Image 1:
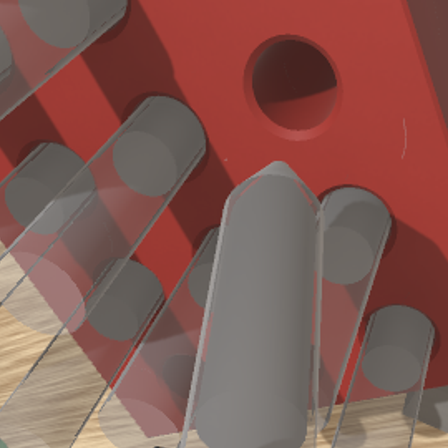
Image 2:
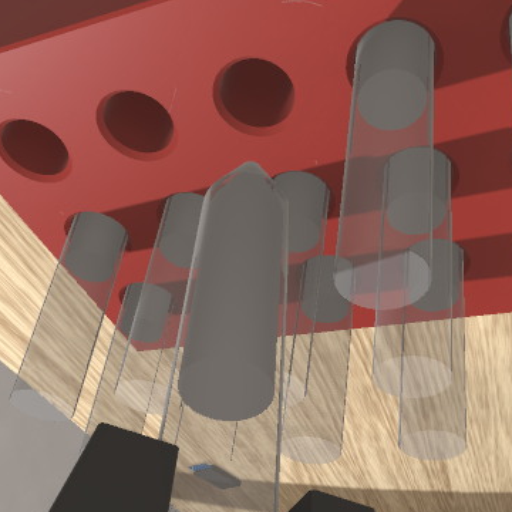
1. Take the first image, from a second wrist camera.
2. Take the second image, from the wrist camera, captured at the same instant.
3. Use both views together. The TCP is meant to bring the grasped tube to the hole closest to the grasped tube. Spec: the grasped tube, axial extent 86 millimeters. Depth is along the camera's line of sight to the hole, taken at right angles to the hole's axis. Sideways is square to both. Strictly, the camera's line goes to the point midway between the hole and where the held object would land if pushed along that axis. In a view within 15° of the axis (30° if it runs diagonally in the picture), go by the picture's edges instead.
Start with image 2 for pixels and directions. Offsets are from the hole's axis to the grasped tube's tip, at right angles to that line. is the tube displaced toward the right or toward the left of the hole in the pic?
toward the right
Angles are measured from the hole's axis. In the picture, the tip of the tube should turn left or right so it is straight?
right
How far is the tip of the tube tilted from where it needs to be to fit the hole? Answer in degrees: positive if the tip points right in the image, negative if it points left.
-2.4°
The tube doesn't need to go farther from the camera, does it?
Yes, it does.
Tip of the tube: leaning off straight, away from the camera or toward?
Away
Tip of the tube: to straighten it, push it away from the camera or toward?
Toward
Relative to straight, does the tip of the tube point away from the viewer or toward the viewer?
away
